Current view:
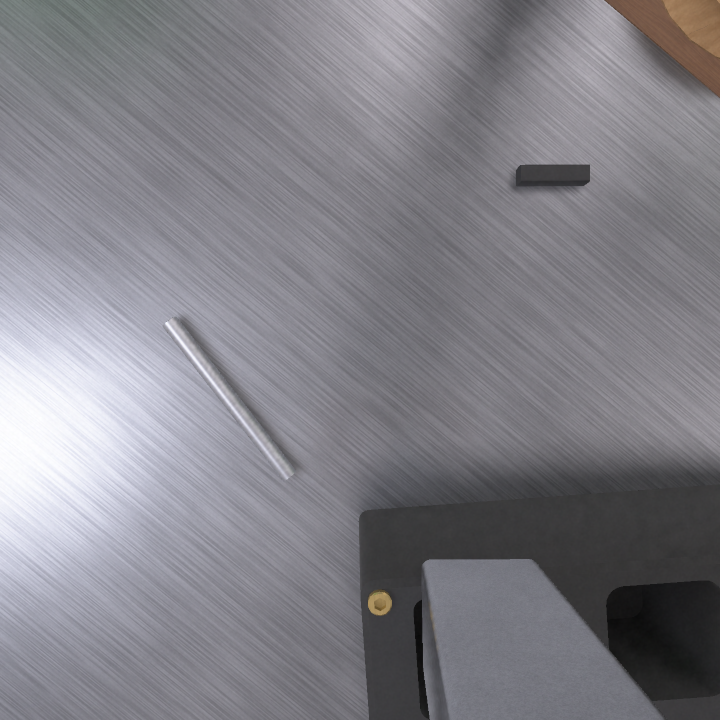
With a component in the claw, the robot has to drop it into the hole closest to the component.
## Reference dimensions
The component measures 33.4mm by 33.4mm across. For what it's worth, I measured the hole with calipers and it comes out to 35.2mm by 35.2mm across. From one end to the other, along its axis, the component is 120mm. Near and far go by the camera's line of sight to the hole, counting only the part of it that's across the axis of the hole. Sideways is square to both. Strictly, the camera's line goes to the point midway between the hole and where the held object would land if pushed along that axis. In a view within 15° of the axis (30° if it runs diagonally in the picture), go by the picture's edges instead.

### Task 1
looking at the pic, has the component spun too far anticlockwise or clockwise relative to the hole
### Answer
clockwise

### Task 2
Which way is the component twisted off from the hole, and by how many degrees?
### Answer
Clockwise, 3°

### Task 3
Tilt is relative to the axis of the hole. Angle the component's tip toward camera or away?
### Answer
toward

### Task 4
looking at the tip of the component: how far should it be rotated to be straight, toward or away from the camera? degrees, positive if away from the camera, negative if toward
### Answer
-4°

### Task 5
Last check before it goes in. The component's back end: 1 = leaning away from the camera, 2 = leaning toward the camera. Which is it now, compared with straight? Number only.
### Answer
2

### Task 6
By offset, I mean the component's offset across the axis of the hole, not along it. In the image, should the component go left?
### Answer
Yes

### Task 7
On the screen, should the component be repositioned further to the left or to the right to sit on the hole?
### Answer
It should be repositioned further to the left.

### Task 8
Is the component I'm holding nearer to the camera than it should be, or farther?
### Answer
It's nearer than it should be.

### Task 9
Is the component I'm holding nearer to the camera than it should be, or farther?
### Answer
It's nearer than it should be.

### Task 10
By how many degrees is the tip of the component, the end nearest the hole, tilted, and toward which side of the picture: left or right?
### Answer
2° to the right

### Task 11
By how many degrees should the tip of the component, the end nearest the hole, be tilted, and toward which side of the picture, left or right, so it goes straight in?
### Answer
2° to the left

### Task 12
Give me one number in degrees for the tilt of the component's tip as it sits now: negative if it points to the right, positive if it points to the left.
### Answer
-2°
